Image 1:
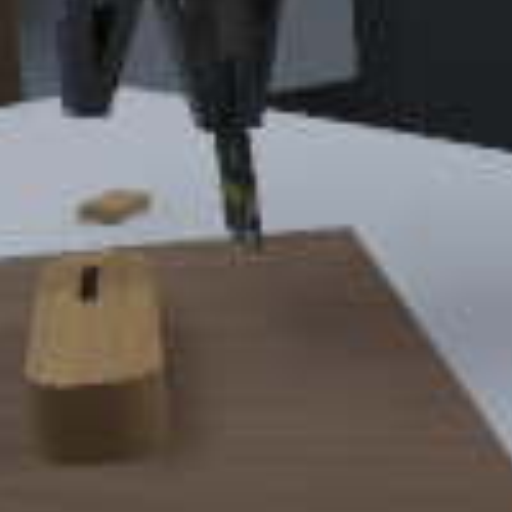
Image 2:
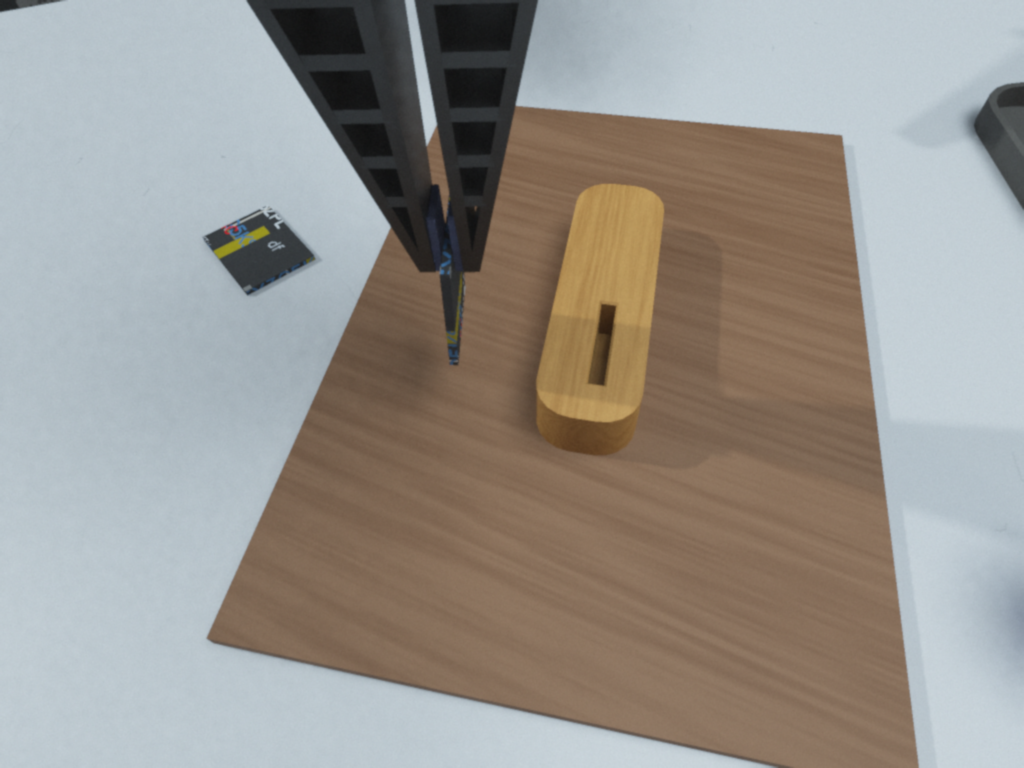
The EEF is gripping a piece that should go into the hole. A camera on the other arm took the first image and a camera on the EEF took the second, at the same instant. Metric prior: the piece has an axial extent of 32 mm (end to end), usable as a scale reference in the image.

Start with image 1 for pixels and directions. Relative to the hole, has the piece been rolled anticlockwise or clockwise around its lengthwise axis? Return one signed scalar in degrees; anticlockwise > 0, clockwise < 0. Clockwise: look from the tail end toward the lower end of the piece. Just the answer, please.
10
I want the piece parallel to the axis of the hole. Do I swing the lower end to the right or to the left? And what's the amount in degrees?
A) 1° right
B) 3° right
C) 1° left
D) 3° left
D
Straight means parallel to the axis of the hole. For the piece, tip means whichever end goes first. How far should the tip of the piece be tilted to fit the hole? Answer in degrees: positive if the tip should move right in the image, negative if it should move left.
-3°
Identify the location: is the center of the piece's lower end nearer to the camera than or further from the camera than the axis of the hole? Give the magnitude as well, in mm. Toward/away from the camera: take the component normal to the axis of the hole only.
Further, 5.9 mm
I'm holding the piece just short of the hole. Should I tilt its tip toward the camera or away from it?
Away from the camera.
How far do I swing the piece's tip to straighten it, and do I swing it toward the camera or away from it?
2°, away from the camera
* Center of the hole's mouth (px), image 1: (89, 281)
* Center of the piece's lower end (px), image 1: (244, 240)
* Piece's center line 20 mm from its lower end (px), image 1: (233, 153)
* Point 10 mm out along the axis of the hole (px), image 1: (84, 238)
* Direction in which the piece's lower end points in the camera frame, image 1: [0.15, 0.95, 0.28]
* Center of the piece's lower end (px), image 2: (457, 325)
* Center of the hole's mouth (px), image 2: (602, 341)
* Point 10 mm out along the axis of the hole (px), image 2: (606, 315)
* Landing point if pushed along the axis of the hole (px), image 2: (459, 337)
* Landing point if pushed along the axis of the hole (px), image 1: (245, 260)
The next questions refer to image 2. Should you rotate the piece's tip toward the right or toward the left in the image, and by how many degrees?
Toward the right, 3°
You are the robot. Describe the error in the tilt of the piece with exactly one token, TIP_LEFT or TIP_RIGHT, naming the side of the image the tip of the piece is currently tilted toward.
TIP_LEFT
